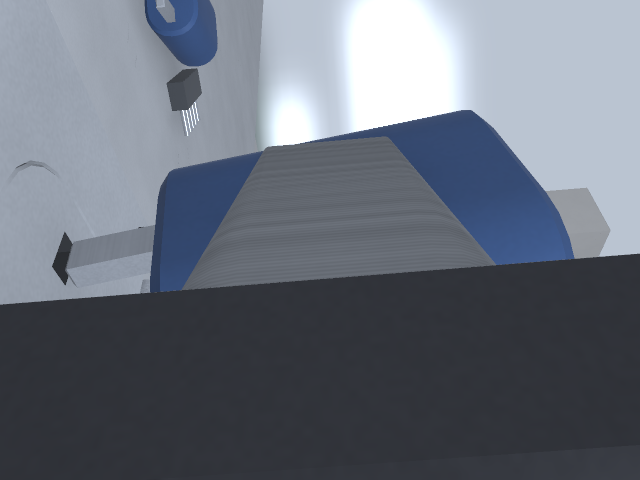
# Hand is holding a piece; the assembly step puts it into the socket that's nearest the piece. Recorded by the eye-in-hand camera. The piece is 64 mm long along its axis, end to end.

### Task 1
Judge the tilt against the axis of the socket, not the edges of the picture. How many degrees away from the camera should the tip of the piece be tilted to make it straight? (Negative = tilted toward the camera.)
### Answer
3°
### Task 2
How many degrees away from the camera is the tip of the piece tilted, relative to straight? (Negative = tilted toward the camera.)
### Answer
-3°
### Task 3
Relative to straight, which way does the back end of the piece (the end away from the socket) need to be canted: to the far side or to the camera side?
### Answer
Camera side
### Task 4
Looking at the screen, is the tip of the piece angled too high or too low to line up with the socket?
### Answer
Too low
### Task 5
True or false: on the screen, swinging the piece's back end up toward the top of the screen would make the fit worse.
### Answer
True
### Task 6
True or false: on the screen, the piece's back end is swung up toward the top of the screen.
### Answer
True
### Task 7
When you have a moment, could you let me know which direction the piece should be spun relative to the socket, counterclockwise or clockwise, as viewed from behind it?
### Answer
Counterclockwise
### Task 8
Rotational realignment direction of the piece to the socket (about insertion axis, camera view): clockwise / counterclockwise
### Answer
counterclockwise
